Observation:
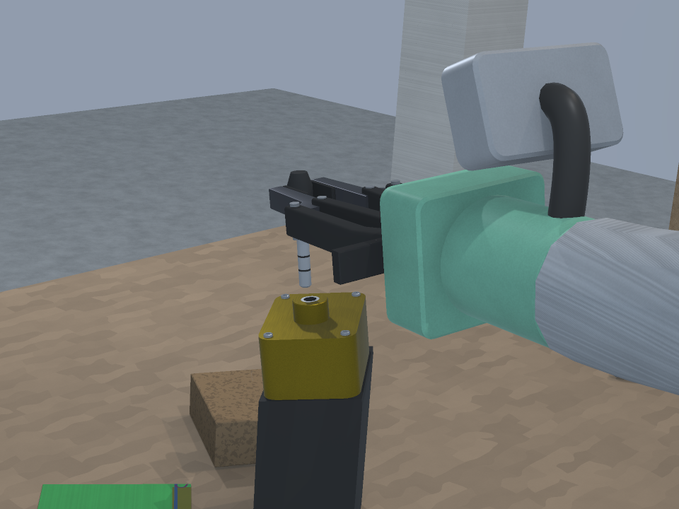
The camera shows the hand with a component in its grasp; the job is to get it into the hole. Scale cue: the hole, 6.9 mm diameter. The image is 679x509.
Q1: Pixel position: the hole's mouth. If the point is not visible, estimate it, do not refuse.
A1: (310,299)
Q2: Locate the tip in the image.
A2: (305,286)
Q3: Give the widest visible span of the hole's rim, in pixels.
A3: 13
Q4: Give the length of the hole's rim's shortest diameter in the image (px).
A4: 4
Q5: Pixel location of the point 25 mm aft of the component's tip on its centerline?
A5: (302,240)
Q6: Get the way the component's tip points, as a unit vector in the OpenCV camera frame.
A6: [0.05, 0.96, 0.28]
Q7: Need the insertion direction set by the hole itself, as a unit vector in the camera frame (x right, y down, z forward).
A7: [0.07, 0.95, 0.29]
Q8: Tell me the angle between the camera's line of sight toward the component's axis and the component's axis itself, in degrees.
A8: 73
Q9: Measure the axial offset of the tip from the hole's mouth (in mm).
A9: 5.9
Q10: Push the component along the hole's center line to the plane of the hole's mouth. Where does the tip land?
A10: (306,297)
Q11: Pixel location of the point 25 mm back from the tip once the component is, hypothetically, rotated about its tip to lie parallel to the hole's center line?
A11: (301,240)
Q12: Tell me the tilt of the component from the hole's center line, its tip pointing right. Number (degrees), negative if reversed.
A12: -1
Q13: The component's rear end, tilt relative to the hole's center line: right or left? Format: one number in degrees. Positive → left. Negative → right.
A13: -1
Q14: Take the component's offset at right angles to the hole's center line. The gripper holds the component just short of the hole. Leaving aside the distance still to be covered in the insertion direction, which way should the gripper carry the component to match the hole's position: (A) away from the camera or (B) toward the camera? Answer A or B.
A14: B
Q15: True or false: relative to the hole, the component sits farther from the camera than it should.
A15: True
